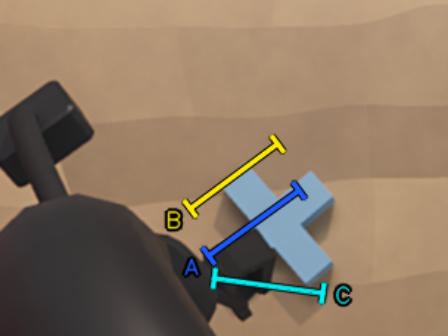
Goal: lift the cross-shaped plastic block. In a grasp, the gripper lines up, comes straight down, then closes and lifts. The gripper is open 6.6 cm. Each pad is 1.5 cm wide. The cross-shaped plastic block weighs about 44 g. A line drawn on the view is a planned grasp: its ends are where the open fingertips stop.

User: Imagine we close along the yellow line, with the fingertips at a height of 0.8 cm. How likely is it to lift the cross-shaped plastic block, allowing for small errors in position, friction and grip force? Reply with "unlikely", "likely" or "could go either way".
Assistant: likely
